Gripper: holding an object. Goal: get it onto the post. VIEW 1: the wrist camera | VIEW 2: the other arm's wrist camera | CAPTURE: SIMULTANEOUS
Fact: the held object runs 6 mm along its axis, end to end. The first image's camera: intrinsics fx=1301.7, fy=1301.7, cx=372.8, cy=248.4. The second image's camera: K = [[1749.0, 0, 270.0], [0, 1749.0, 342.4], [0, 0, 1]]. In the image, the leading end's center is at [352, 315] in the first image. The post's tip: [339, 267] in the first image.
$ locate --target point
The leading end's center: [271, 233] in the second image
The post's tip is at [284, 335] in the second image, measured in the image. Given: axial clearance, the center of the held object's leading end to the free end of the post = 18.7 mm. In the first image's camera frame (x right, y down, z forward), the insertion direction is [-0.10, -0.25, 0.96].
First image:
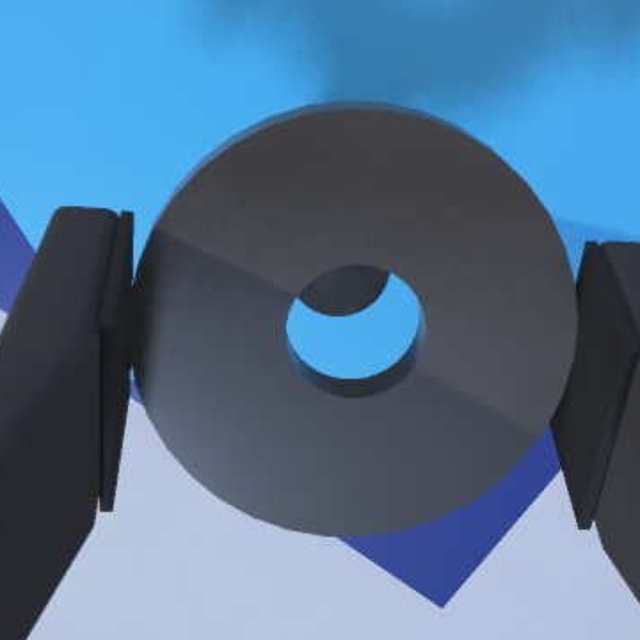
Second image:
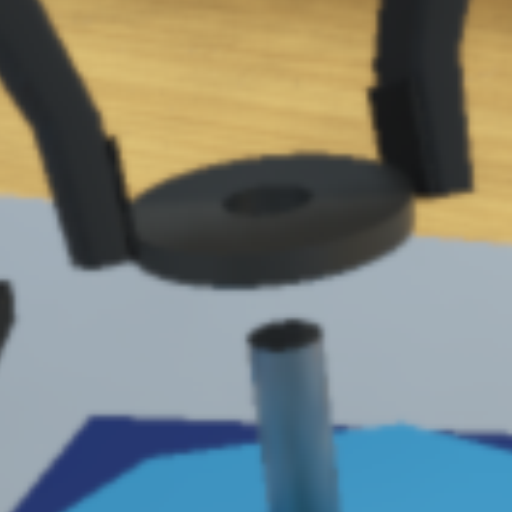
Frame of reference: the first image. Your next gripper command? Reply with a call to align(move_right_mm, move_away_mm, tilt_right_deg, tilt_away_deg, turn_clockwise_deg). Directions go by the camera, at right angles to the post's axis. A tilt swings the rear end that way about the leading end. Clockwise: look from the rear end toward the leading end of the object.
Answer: align(0.0, -0.6, 1, 0, 0)
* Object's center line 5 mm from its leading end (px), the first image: [355, 329]
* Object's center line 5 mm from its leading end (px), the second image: [268, 205]
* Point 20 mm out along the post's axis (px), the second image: [272, 226]
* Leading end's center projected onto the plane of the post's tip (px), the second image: [282, 334]
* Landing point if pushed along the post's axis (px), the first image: [340, 271]
